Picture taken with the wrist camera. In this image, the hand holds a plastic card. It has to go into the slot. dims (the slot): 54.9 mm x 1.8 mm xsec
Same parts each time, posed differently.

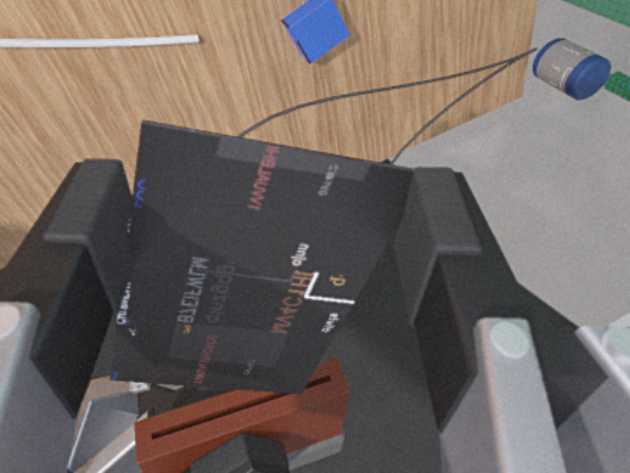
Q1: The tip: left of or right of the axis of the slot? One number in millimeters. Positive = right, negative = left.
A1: -9.2
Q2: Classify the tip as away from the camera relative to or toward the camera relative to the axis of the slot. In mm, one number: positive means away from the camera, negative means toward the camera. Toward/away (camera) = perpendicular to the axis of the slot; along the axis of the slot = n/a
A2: +2.3
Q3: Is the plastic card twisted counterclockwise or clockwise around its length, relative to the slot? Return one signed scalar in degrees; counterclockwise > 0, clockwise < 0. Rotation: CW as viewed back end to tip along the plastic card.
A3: -14.3
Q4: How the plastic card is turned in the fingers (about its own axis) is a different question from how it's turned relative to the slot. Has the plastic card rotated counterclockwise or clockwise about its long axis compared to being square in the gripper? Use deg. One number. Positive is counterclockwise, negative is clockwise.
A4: +5.5

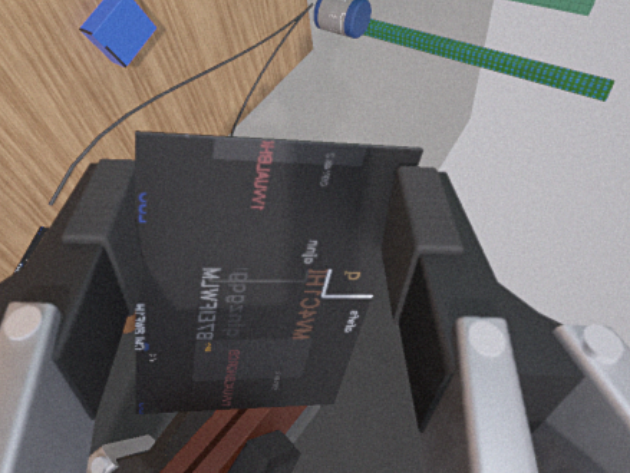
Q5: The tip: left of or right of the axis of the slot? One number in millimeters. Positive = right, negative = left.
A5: +0.1
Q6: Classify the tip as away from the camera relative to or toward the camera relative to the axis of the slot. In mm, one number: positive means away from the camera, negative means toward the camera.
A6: -0.1
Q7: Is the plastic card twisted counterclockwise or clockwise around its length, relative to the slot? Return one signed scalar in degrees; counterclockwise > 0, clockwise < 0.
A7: -41.1
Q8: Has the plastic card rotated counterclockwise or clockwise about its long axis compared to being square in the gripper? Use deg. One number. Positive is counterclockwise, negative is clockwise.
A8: +9.5

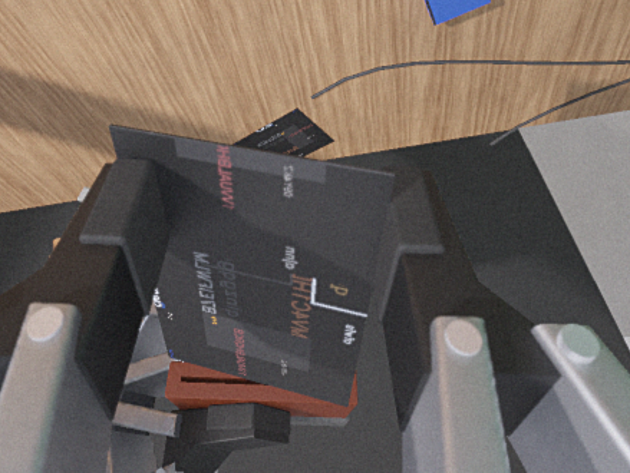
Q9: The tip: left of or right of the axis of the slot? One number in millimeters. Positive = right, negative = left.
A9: -1.0
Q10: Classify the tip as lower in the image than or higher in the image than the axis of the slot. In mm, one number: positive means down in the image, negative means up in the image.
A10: +3.7
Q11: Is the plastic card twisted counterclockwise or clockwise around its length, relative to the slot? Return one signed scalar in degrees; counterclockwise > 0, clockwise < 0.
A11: -13.0
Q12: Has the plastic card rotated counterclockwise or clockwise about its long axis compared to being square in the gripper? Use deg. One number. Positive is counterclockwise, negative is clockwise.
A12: -13.1
